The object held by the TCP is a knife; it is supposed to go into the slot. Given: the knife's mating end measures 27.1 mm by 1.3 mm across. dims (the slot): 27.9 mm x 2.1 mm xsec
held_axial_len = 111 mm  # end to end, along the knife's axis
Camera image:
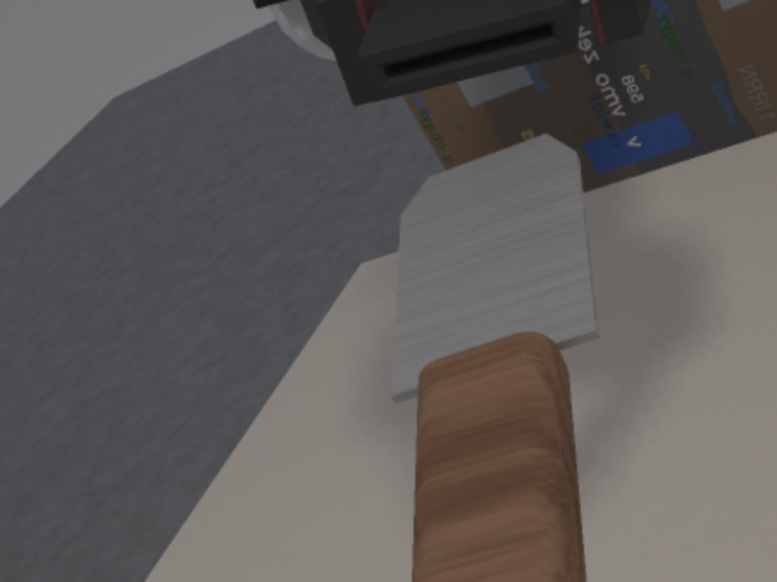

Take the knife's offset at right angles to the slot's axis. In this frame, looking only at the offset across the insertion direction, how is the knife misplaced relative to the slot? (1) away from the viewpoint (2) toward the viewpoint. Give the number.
1
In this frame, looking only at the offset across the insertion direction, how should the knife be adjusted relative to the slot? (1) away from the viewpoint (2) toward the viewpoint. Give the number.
2
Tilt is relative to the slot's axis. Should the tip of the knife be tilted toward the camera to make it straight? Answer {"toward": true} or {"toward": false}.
{"toward": false}
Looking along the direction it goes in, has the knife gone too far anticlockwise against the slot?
Yes
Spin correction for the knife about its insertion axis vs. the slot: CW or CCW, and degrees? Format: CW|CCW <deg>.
CW 6
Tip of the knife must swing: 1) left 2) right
2
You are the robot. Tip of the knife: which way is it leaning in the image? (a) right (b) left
b
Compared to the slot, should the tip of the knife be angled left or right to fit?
Right.
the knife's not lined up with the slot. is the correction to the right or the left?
to the left
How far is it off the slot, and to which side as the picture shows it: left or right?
6 mm to the right
